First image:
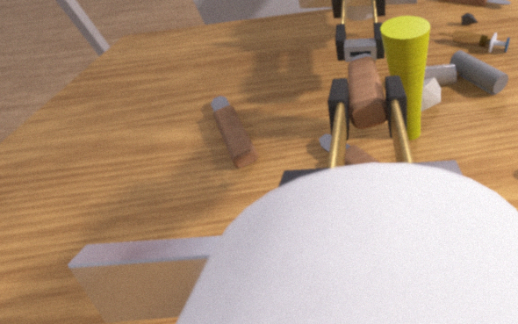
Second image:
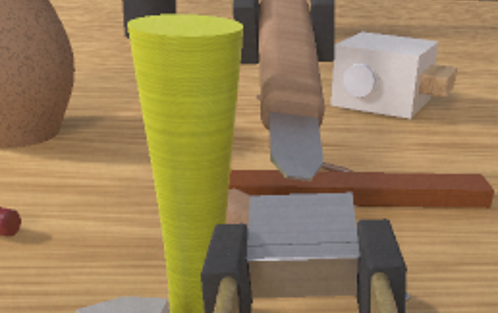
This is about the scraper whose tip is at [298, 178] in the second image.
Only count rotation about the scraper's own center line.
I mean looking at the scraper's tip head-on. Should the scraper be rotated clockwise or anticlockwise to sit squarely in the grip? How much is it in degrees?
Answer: 13° anticlockwise
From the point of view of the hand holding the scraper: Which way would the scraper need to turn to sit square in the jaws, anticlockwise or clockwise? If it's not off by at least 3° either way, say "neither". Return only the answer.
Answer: Clockwise
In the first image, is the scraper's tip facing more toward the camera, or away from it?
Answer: Away
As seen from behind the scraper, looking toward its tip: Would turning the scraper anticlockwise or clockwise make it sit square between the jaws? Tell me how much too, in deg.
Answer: 13° clockwise
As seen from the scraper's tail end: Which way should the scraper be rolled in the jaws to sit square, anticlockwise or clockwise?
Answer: Clockwise
